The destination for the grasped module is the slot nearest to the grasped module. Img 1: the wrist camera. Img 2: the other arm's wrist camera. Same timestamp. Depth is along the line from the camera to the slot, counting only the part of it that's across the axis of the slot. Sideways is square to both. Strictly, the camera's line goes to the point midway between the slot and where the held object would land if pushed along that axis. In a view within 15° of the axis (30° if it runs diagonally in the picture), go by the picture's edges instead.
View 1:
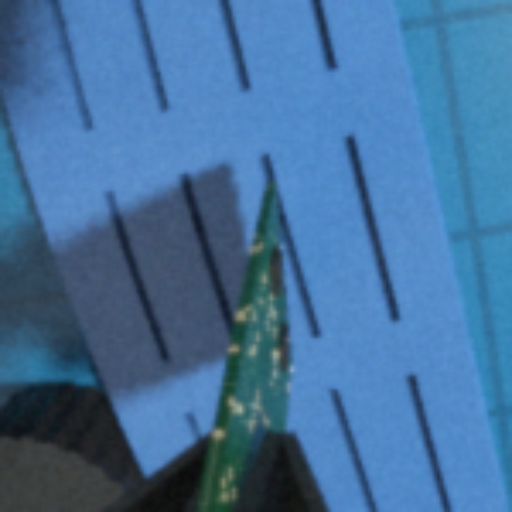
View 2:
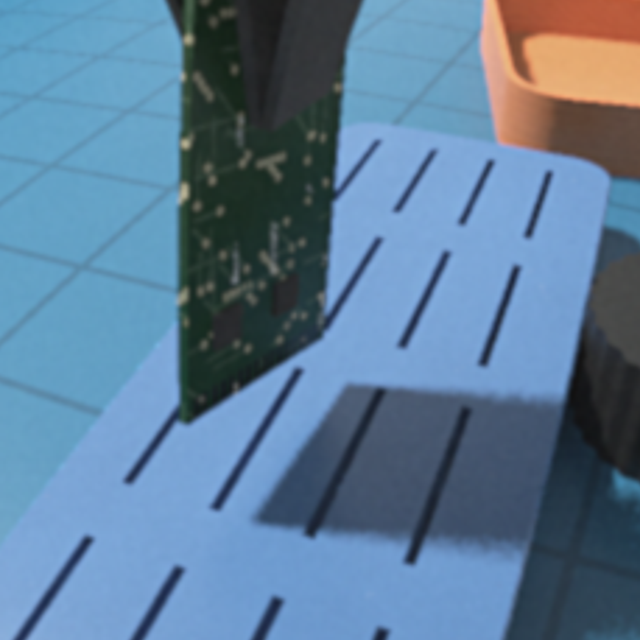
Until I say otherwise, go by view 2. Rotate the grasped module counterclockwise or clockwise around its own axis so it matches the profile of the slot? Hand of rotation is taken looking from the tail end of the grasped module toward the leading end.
counterclockwise
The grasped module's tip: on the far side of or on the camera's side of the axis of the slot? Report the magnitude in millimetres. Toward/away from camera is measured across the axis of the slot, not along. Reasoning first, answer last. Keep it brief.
View 2: leading end at [257, 377], slot at [260, 433]
View 1: leading end at [280, 276], slot at [290, 250]
Let g be the gap along the axis, d the offset away from view 2's camera, and s the offset to the right in view 2
s ≈ 0.1 mm
In view 2 it looks 8.5 mm out along the axis: 0.73 g + 0.69 d = 8.5
In view 1 it looks -0.1 mm across the axis (right is positive): 0.87 d - 0.49 s = -0.1
Solving: g = 11.7 mm, d = -0.1 mm
Final answer: camera's side, 0.1 mm
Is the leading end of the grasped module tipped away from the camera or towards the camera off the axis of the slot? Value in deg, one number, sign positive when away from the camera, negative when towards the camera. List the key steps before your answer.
Leading end at [257, 377]
30 mm back along its center line: [265, 187]
If it were straight, that would be at [248, 204]
The difference has a component of 19.3 px away from the camera
At about 3.53 px/mm, that's 19.3 / 3.53 = 5.5 mm
Its tail end leans asin(5.5 / 30) = 11° that way, so its leading end points towards the camera
Final answer: -11
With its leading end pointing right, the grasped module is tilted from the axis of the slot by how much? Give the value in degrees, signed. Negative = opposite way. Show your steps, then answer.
Leading end at [257, 377]
30 mm back along its center line: [265, 187]
If it were straight, that would be at [248, 204]
The difference has a component of 18.9 px right
At about 7.39 px/mm, that's 18.9 / 7.39 = 2.6 mm
Its tail end leans asin(2.6 / 30) = 5° that way, so its leading end points left
Final answer: -5
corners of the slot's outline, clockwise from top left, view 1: [258, 156], [268, 153], [321, 336], [311, 338]
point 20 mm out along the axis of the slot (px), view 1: [272, 297]
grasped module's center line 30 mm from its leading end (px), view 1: [261, 405]
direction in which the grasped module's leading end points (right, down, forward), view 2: [-0.09, 0.88, 0.47]
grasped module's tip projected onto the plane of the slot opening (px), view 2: [261, 433]
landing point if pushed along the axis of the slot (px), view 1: [289, 250]
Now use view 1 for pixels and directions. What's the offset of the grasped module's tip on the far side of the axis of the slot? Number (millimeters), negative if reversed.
0.1
